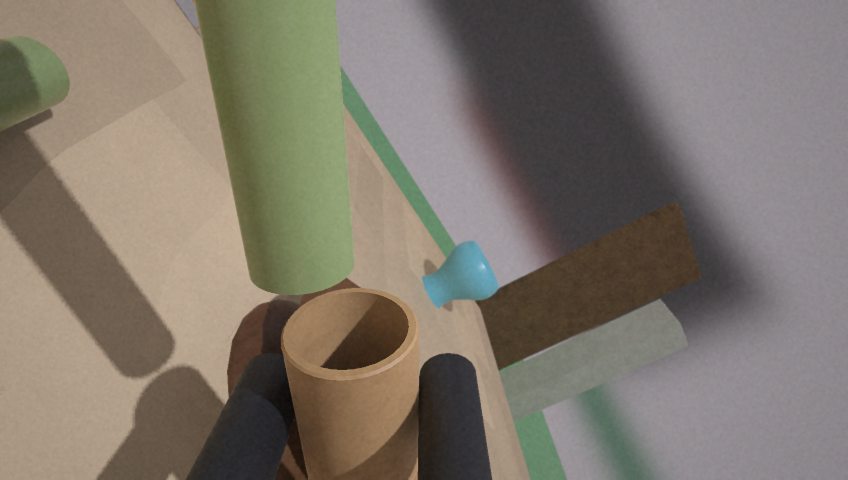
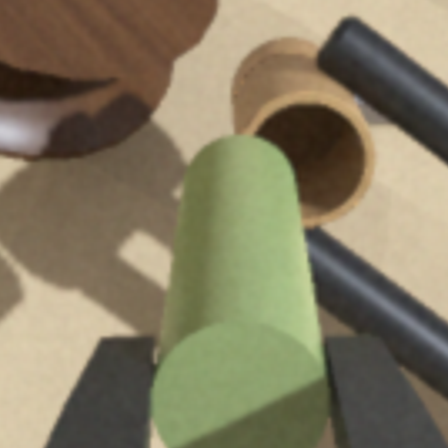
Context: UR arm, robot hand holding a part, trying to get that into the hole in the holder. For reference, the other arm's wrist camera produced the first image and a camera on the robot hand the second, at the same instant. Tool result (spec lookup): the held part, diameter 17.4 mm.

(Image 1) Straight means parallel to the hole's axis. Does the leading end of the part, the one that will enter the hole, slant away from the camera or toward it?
toward
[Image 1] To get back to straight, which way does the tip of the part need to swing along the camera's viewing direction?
Away from the camera
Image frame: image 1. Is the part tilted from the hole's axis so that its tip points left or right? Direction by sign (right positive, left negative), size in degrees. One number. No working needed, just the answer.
-1
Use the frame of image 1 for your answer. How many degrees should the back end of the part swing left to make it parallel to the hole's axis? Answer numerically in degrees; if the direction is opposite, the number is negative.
1
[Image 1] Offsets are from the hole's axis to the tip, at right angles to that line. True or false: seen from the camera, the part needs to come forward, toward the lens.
True
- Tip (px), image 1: (303, 265)
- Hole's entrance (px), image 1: (350, 326)
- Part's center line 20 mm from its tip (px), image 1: (287, 151)
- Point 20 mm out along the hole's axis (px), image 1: (339, 219)
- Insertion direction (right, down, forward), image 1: [0.00, 0.86, 0.51]
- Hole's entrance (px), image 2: (306, 160)
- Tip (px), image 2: (238, 189)
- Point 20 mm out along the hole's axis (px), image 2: (316, 197)
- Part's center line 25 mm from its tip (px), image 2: (239, 238)
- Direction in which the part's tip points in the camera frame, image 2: [0.02, -0.30, 0.95]
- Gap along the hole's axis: 7.3 mm
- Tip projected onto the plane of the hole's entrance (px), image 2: (237, 176)
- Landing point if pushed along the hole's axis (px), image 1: (308, 299)
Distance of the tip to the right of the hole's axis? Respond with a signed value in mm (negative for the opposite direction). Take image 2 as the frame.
-11.2
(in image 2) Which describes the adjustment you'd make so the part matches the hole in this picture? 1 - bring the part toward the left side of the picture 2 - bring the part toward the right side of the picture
2
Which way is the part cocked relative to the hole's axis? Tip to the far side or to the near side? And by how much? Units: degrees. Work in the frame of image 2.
2° to the far side
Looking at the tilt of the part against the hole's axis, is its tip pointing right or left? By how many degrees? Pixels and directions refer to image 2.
1° right
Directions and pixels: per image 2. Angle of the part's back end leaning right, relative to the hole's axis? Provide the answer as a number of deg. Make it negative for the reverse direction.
-1
